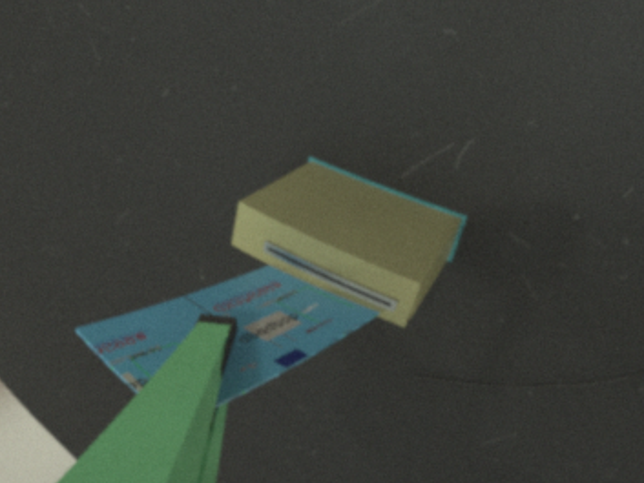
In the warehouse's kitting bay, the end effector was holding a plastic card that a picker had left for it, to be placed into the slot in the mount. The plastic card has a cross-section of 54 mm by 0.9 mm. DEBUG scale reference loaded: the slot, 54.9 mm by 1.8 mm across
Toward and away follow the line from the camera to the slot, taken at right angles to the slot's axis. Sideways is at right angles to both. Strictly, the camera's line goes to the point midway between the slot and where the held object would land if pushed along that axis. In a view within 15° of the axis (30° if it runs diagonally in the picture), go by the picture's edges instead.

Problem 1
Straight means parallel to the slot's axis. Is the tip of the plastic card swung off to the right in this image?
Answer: Yes.
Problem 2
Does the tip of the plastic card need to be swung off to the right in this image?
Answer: No.
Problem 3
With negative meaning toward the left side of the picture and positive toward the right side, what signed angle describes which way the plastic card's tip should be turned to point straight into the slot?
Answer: -13°
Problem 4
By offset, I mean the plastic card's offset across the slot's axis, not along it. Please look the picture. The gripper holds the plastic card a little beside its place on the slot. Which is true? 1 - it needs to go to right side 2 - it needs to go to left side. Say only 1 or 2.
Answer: 2
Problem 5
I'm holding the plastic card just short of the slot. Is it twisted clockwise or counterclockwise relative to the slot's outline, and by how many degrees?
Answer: Counterclockwise, 13 degrees.
